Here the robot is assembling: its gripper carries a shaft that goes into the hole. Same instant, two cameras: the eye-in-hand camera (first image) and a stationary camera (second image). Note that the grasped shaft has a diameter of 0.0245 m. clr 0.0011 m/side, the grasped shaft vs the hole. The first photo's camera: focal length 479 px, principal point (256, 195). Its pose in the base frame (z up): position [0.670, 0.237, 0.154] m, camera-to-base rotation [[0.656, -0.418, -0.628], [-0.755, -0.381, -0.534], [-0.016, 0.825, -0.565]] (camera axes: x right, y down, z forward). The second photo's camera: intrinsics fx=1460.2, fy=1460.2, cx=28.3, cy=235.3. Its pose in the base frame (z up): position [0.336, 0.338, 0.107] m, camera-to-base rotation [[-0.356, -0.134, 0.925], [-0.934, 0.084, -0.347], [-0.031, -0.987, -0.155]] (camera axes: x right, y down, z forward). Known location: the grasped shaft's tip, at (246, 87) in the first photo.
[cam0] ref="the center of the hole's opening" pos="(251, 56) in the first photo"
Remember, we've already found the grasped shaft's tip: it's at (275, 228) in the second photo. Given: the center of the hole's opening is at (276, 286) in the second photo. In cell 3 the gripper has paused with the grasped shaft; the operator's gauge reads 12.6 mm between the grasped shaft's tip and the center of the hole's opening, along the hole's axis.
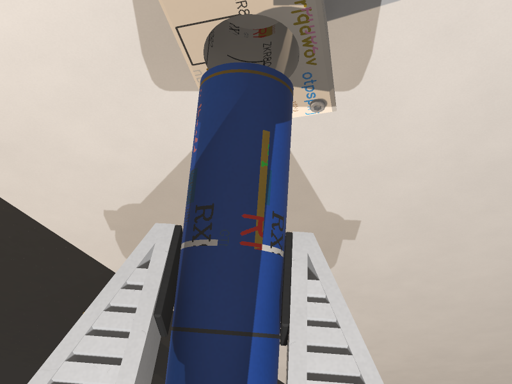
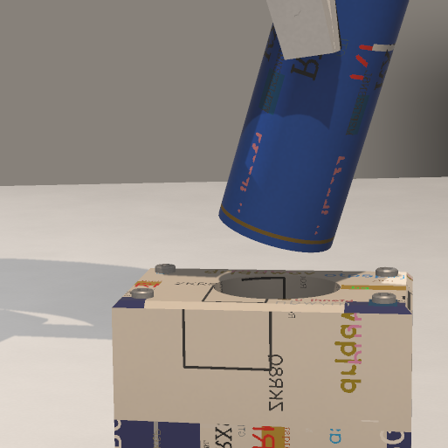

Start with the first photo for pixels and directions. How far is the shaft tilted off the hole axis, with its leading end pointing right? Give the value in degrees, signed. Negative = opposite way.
3
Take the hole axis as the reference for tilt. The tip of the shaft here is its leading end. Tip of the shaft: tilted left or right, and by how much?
Right by 3°
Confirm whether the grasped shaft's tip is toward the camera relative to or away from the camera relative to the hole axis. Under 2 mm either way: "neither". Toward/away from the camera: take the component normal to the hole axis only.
neither
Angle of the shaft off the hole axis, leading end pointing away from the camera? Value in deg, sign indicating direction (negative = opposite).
-18
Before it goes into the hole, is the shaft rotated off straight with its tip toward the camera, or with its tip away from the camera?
It's rotated with its tip toward the camera.
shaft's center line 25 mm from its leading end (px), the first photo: (239, 178)
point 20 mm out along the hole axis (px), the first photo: (249, 108)
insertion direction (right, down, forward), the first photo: [0.02, -0.82, 0.57]
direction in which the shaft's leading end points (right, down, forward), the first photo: [0.07, -0.96, 0.28]
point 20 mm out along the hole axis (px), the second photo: (276, 193)
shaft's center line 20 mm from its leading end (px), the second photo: (301, 139)
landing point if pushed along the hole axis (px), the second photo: (275, 287)
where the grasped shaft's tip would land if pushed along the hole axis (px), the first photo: (248, 56)
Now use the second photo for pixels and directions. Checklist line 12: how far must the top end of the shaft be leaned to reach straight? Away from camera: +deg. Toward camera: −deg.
9°
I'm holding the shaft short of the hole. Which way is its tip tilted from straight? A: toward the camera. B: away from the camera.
B
